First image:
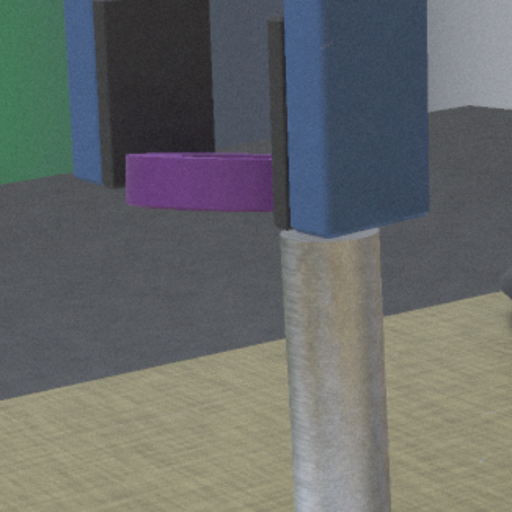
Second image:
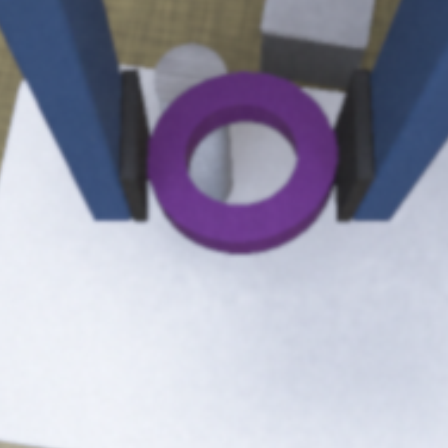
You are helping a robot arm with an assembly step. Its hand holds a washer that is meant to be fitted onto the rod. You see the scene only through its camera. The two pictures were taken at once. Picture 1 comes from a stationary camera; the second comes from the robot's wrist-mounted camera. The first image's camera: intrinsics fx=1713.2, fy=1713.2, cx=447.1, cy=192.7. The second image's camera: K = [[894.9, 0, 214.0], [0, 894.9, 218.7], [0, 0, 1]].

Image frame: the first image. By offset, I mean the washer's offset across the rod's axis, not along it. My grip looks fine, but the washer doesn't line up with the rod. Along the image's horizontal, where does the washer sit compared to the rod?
To the left of it.
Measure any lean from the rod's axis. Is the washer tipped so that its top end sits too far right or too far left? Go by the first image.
right
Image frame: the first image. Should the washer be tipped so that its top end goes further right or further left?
left
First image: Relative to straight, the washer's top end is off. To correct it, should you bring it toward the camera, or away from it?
toward
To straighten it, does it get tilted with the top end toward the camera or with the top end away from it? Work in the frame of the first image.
Top toward
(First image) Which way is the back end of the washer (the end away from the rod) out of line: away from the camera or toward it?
Away from the camera
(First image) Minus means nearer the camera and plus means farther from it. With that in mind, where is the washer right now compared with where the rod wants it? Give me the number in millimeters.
-20 mm
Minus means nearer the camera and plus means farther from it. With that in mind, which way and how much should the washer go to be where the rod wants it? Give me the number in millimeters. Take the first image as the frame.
+20 mm
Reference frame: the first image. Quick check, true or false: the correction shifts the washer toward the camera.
False
